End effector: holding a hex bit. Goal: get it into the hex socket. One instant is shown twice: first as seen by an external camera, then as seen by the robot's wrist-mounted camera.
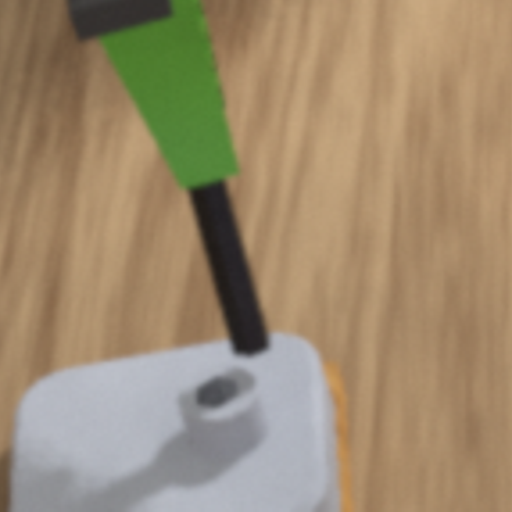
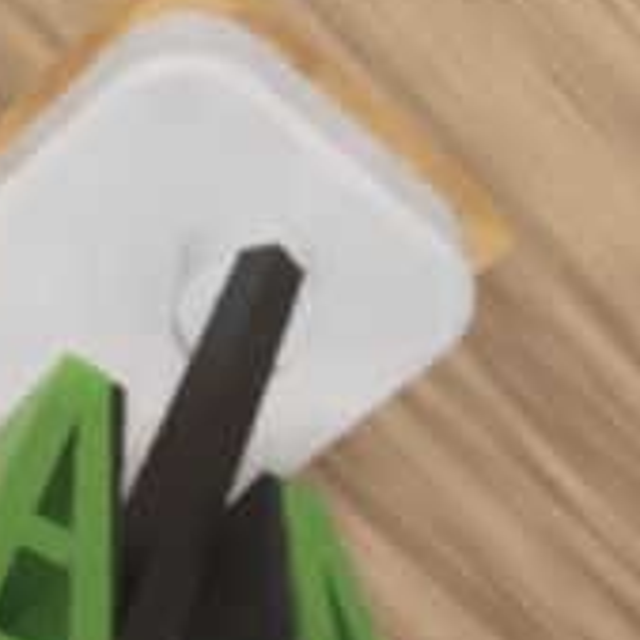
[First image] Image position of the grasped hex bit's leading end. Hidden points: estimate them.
(252, 348)
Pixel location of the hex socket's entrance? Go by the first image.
(216, 392)
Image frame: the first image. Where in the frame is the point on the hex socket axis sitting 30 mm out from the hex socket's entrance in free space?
(169, 254)
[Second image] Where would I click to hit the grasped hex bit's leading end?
(268, 275)
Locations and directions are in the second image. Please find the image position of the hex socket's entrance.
(246, 319)
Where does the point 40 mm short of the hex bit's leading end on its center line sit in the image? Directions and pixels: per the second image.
(162, 543)
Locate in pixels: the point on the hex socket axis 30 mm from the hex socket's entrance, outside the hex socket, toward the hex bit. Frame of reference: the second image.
(248, 567)
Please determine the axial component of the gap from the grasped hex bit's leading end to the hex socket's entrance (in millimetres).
4 mm
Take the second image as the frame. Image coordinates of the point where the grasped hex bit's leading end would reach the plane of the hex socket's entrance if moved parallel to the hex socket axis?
(268, 248)
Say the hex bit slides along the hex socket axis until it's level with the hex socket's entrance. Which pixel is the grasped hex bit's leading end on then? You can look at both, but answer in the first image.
(258, 367)
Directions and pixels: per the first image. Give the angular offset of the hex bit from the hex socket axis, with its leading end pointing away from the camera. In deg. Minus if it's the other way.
-14.7
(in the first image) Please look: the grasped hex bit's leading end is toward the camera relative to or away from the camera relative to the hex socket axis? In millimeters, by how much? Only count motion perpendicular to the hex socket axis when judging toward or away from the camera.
Away, 3 mm
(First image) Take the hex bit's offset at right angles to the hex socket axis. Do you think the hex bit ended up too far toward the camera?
No
